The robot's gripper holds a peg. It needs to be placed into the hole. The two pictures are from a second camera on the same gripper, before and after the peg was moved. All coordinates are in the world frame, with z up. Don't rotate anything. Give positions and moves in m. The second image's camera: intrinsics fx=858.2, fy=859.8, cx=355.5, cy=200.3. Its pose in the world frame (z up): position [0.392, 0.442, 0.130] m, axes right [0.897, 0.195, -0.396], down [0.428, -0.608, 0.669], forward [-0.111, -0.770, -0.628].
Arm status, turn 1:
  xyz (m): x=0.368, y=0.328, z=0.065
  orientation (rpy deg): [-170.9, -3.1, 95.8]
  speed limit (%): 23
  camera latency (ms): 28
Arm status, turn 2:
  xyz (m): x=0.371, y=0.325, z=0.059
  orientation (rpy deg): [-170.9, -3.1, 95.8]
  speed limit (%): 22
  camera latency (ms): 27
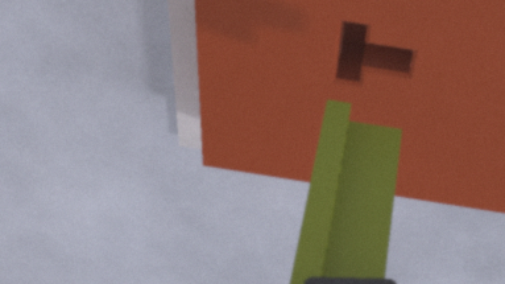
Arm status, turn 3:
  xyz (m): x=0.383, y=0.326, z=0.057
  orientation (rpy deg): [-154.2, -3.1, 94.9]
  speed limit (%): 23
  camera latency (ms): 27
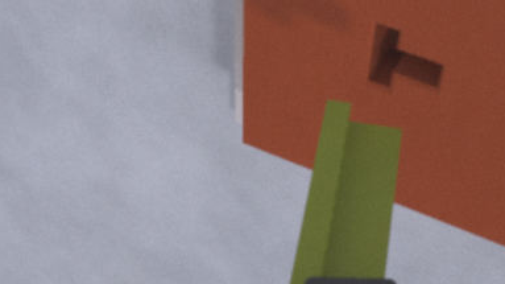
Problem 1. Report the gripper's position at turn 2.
x=0.371, y=0.325, z=0.059
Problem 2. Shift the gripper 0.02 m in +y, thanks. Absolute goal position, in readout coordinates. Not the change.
x=0.383, y=0.346, z=0.057
